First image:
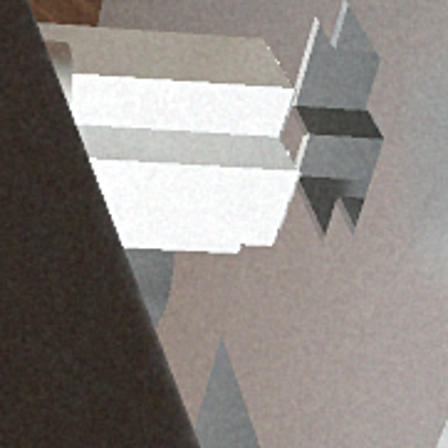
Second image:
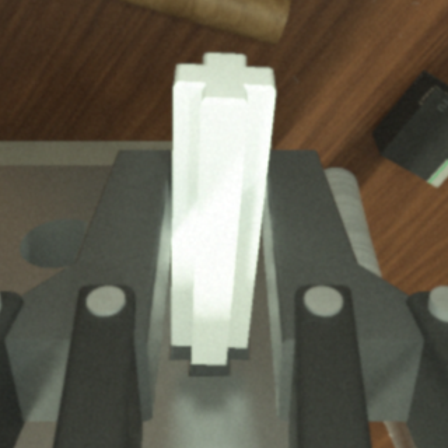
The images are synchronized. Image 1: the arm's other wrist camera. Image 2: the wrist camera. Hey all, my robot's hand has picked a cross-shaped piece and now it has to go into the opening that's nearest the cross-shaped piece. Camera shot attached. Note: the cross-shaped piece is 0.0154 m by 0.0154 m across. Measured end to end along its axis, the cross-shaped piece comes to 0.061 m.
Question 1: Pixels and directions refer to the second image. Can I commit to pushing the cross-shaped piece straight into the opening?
No. Tilt the cross-shaped piece's tail end 3° to the left and 5° away from the viewer, pivoting on its tip. Move the cross-shaped piece 4.3 mm away from the viewer. Then slide it straight in.
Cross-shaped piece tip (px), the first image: (257, 147)
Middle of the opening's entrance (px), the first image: (333, 121)
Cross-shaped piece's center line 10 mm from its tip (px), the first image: (131, 139)
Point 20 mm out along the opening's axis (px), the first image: (83, 104)
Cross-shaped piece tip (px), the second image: (209, 334)
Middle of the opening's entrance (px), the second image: (210, 343)
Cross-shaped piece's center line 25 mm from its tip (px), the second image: (214, 246)
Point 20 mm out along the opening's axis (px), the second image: (209, 273)
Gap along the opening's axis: 7.2 mm
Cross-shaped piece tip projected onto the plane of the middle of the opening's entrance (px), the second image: (209, 359)
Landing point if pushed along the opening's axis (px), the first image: (349, 153)
